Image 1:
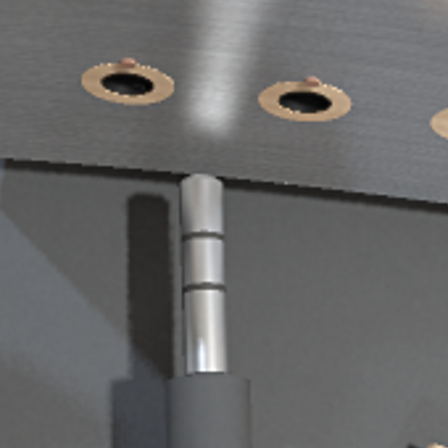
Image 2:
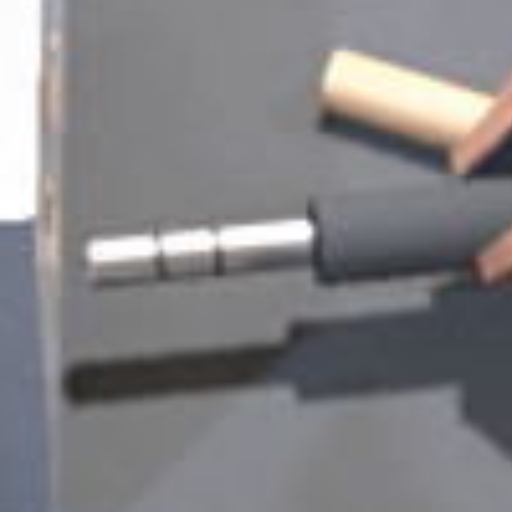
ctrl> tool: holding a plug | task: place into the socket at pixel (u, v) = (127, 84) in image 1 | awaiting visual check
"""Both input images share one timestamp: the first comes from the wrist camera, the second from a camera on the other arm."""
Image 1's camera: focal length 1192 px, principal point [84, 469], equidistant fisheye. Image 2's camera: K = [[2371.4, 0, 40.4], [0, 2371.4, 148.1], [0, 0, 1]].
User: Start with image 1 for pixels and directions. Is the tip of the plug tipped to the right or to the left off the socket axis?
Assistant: Left

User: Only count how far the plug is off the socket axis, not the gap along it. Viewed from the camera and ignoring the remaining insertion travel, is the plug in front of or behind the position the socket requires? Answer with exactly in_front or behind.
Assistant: behind

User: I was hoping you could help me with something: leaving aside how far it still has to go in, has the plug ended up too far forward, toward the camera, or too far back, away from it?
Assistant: back

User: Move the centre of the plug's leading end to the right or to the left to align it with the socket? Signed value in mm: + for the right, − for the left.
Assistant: -10.9
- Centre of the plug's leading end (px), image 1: [200, 179]
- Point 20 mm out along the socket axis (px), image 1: [112, 229]
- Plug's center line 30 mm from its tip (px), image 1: [207, 382]
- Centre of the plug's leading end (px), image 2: [85, 264]
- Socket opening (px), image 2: [50, 228]
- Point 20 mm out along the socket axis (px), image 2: [217, 226]
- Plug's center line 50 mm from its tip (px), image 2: [466, 226]
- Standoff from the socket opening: 3.6 mm
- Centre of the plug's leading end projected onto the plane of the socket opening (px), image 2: [58, 265]
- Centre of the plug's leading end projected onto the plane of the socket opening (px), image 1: [202, 156]

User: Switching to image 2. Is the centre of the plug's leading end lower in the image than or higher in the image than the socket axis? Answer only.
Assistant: Lower

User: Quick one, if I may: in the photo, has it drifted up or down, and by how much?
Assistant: Down, 4.6 mm
